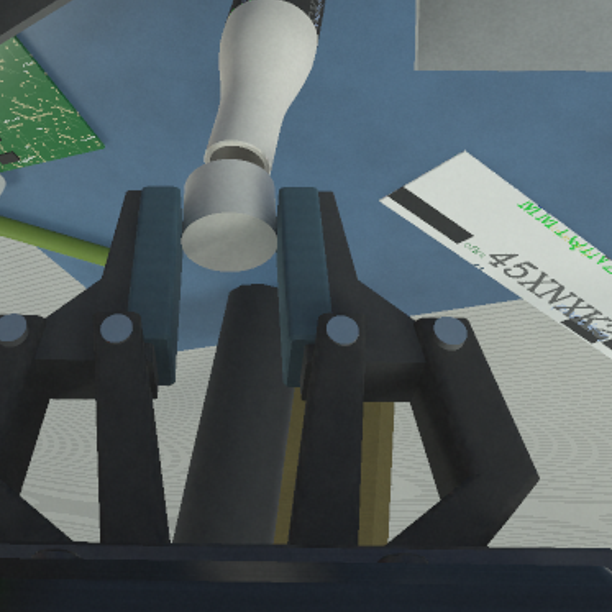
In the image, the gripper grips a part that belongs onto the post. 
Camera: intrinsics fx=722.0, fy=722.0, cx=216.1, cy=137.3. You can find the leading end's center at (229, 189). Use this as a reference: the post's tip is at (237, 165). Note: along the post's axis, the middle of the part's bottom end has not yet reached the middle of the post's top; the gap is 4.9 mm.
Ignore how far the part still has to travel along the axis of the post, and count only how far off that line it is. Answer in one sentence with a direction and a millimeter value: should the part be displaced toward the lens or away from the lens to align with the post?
It should be displaced 2 mm toward the lens.
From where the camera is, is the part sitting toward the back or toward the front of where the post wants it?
back
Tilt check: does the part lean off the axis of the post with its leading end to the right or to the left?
left
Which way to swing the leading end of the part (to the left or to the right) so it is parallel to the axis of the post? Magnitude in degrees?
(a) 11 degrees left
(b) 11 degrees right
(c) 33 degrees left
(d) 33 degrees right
b
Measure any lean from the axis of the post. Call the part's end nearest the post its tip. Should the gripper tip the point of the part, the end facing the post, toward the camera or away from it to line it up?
Toward the camera
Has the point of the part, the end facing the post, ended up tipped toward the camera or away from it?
Away from it
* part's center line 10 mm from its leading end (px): (229, 231)
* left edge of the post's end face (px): (204, 156)
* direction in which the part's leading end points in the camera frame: [0.01, -0.70, 0.72]
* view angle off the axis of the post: 49 degrees
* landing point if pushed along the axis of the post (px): (234, 170)
